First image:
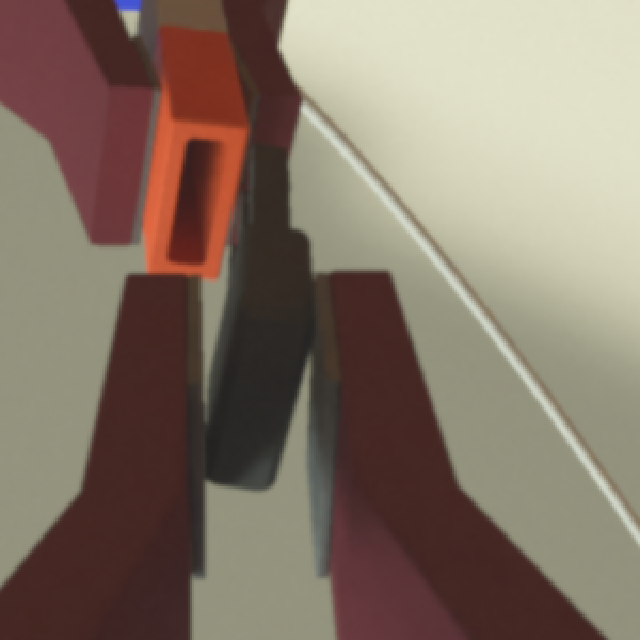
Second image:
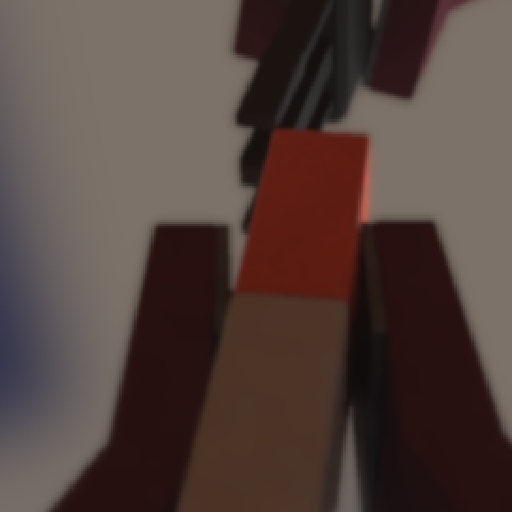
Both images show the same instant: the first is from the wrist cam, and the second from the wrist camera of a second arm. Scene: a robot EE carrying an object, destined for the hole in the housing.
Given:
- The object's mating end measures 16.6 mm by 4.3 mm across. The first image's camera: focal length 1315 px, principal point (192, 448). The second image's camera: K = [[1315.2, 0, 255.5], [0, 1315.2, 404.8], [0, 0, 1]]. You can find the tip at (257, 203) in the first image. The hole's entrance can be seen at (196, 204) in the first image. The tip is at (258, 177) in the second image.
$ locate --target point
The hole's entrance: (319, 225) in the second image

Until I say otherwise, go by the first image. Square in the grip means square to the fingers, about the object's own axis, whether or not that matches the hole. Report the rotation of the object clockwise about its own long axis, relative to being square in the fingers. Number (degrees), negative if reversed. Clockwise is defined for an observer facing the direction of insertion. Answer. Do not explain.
11
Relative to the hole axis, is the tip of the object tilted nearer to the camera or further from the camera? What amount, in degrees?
further, 6°
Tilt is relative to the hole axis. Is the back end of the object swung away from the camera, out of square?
No
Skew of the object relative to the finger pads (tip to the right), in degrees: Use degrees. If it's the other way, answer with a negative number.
2
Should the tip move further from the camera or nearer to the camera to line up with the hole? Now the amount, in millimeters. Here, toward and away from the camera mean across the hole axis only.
further, 0.6 mm
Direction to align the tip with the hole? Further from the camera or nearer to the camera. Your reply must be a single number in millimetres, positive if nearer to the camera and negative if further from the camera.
-0.6
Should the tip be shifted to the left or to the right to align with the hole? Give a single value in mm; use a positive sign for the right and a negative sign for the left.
-7.3
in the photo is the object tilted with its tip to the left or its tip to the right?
right
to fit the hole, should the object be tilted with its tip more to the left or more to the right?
left
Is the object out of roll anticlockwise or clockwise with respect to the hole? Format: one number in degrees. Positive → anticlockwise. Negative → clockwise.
-1
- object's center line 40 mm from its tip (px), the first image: (257, 382)
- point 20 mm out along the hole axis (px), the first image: (209, 295)
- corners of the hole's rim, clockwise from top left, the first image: (186, 136), (229, 141), (205, 266), (165, 262)
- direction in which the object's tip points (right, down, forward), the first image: [0.04, -0.58, 0.82]
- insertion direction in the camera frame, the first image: [-0.07, -0.65, 0.76]
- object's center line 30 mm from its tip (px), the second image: (322, 33)
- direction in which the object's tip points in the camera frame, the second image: [-0.25, 0.69, -0.68]
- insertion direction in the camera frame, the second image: [-0.13, 0.65, -0.75]
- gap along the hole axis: 3.7 mm
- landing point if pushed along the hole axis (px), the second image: (253, 196)
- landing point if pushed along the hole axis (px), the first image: (254, 188)
